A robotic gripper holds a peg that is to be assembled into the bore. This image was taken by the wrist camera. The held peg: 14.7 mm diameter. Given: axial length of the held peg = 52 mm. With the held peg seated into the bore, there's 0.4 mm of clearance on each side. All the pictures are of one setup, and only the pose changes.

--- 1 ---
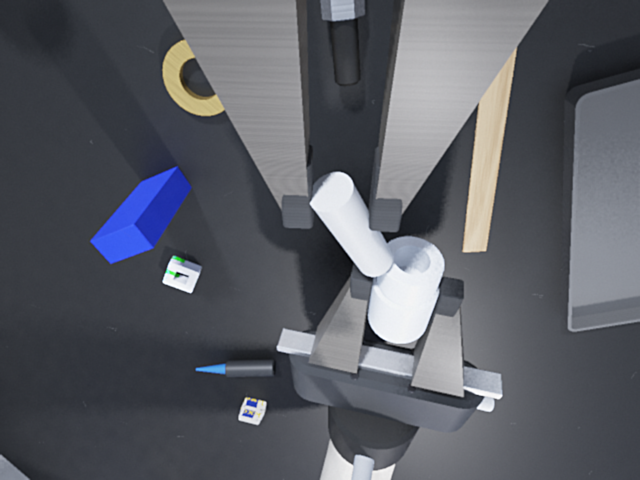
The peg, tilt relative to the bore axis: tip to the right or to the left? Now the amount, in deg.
Right, 18°
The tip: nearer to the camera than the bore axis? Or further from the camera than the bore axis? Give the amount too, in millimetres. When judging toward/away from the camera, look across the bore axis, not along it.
Nearer, 7 mm
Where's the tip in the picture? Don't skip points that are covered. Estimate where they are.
(375, 259)
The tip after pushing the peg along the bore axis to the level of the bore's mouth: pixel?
(374, 264)
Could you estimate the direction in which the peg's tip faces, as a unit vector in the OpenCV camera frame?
[0.38, 0.45, 0.81]
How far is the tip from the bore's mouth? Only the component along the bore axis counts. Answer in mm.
3 mm

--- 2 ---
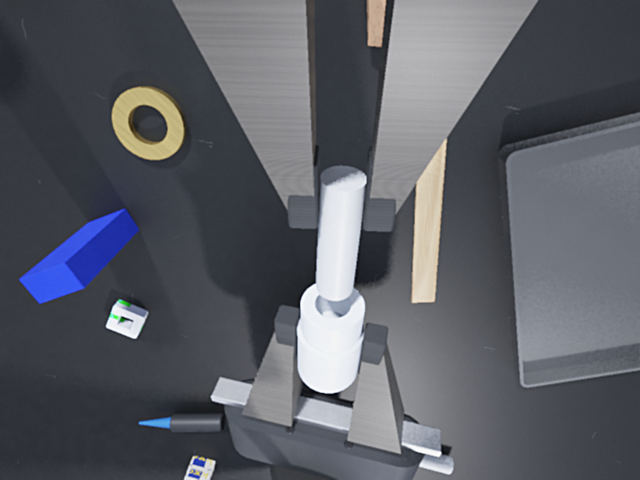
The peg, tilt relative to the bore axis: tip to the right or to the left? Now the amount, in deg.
0°
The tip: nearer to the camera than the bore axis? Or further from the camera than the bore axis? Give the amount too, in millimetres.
0 mm
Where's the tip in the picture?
(334, 286)
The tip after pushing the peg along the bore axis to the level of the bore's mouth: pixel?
(333, 303)
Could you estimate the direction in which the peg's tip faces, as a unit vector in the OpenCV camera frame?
[-0.03, 0.74, 0.67]
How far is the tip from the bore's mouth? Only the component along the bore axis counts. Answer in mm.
11 mm
